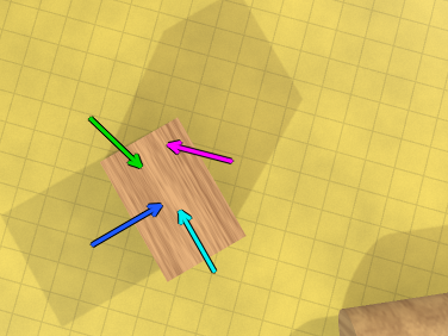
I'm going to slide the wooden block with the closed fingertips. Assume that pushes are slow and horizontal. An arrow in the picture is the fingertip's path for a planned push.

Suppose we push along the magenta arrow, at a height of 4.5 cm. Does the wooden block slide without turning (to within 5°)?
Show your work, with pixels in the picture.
The push goes from (230, 161) to (169, 144).
In the picture, it goes mostly left.
The center of mass is at (170, 194).
The push's line passes above the center of mass.
Pushing left, above the center of mass, turns it counterclockwise.
Answer: No
